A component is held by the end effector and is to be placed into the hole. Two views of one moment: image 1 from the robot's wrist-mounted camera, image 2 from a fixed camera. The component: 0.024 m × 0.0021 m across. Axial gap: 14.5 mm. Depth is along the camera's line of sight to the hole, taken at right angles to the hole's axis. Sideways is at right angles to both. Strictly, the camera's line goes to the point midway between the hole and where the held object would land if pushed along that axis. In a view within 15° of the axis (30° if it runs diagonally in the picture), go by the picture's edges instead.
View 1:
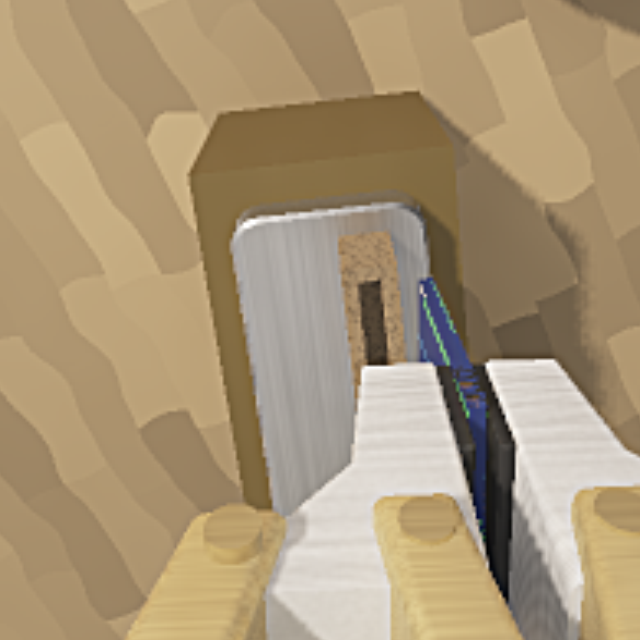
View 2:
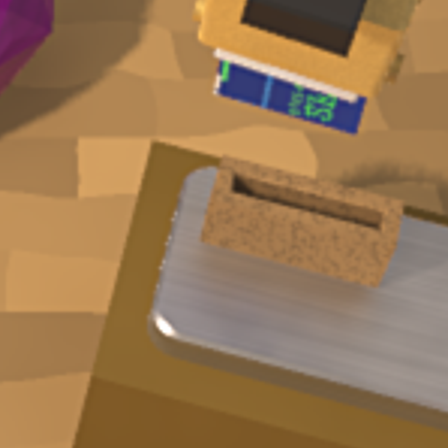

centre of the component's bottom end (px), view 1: [424, 354]
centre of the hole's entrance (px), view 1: [377, 351]
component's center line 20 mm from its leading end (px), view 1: [452, 437]
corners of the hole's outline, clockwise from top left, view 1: [359, 284], [381, 282], [394, 414], [374, 416]
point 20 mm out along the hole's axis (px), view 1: [389, 429]
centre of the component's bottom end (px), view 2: [285, 110]
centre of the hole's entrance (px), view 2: [308, 200]
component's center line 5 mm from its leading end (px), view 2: [290, 92]
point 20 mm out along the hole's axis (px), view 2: [333, 135]
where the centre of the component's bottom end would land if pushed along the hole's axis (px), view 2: [269, 157]
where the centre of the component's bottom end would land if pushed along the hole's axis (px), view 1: [411, 305]
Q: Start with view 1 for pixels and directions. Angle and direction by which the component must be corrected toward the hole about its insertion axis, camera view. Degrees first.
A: 5° counterclockwise
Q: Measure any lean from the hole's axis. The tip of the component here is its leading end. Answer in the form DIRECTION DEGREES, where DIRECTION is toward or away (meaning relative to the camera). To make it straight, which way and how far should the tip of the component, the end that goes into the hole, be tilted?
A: toward 3
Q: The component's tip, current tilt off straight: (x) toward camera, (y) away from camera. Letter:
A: y
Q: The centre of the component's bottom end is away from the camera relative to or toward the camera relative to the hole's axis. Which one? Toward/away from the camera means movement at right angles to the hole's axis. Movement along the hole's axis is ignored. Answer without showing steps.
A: toward
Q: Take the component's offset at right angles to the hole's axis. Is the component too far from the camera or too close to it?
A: Too close to the camera, by 7 mm.
